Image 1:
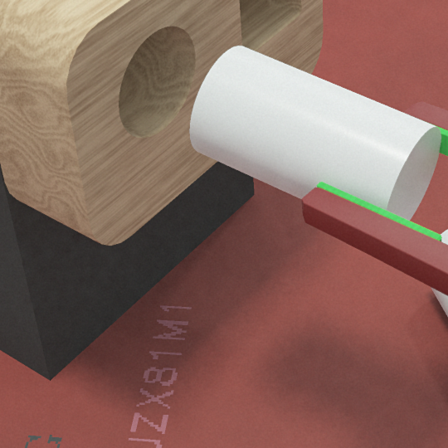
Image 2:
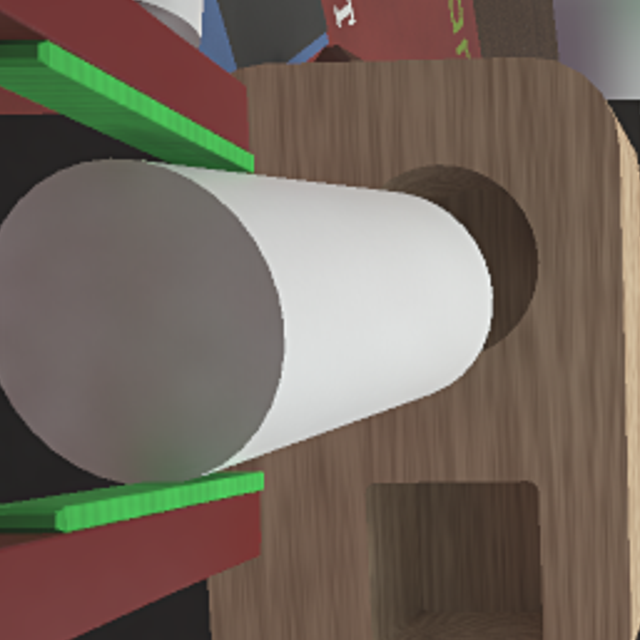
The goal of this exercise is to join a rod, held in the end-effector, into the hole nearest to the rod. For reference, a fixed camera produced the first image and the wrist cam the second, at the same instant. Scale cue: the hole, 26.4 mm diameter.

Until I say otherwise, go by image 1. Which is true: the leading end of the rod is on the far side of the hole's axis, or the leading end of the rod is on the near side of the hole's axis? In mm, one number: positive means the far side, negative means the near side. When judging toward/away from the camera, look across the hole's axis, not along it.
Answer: 5.3

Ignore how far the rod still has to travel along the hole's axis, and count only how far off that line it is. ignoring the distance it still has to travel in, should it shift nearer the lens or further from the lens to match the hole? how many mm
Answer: nearer the lens, 5.3 mm

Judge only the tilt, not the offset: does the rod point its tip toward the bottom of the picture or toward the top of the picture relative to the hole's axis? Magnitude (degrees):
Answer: 0°

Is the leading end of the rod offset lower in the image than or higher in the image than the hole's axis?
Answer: higher

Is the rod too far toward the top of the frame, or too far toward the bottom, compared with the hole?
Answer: Too far toward the top

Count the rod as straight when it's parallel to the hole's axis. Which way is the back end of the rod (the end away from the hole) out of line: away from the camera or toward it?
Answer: Away from the camera

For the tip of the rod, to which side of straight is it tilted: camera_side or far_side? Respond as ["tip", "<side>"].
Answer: ["tip", "camera_side"]
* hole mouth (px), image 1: (158, 82)
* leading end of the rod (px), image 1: (221, 99)
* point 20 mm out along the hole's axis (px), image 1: (228, 113)
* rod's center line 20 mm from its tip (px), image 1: (299, 133)
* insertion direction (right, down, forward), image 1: [-0.79, -0.38, 0.47]
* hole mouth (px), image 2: (442, 262)
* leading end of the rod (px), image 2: (393, 297)
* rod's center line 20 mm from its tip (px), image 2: (311, 306)
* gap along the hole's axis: 13.8 mm
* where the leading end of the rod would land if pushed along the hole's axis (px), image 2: (427, 301)
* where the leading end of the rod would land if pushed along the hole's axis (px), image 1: (174, 79)

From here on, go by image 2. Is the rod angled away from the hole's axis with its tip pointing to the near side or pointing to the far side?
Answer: near side

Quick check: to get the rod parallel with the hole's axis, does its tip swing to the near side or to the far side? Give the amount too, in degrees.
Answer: 4° to the far side
